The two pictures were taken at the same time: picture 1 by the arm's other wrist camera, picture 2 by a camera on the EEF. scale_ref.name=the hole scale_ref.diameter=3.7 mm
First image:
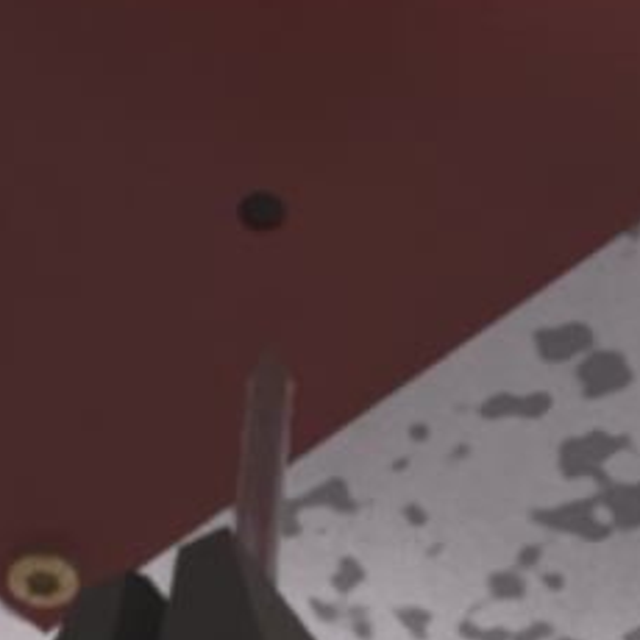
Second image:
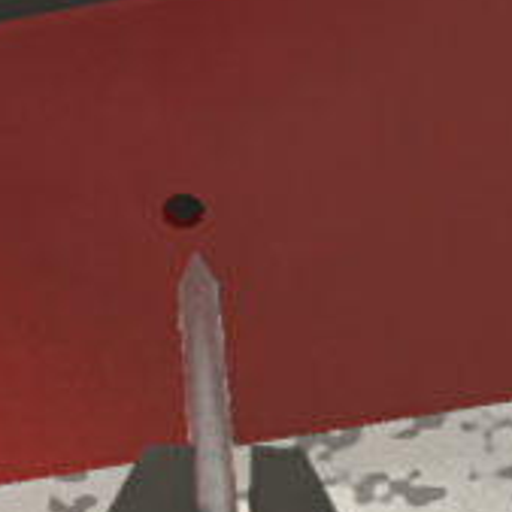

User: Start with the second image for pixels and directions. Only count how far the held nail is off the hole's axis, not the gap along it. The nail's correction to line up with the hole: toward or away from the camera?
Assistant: Away
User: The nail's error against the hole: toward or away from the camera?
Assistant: Toward
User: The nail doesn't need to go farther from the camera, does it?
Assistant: Yes, it does.
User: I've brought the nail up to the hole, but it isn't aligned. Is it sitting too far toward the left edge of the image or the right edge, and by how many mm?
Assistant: The right edge, 1.0 mm
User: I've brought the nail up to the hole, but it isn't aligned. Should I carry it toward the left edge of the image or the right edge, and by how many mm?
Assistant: The left edge, 1.0 mm
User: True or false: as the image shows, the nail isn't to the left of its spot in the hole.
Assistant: True
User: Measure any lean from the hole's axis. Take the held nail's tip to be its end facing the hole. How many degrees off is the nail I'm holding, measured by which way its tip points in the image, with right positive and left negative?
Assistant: -3°
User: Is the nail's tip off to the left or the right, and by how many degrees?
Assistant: The left, 3°
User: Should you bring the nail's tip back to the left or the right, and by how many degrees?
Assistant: The right, 3°
